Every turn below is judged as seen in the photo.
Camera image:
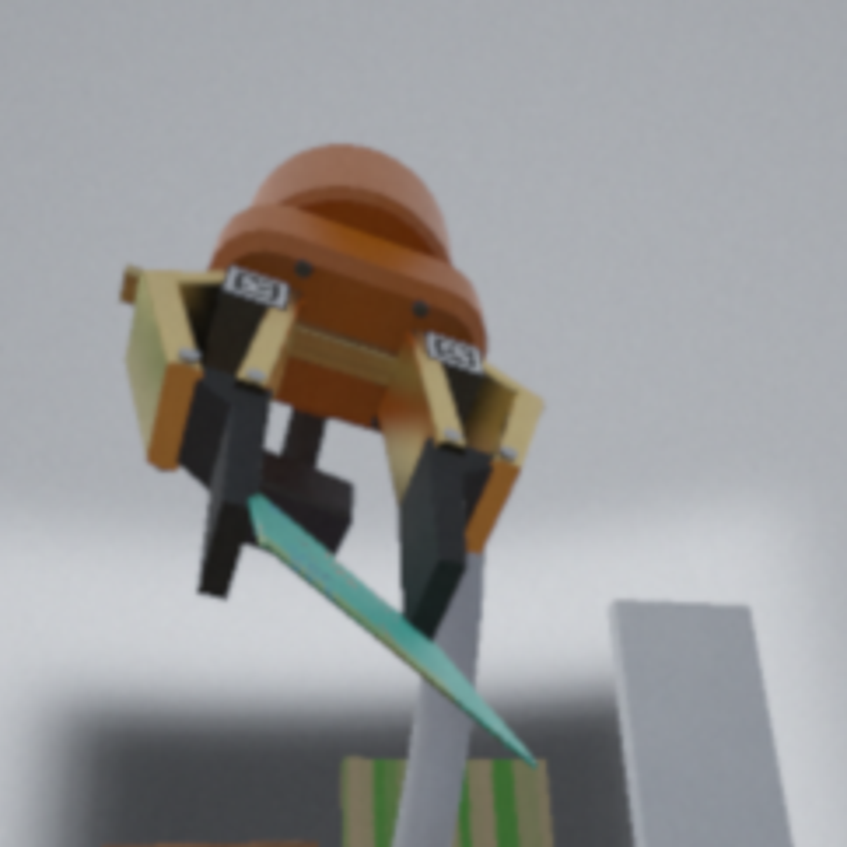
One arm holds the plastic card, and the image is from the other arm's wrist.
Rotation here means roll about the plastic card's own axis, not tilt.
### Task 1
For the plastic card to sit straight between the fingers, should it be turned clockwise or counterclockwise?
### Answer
Counterclockwise
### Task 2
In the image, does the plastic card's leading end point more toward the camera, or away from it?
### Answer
Toward
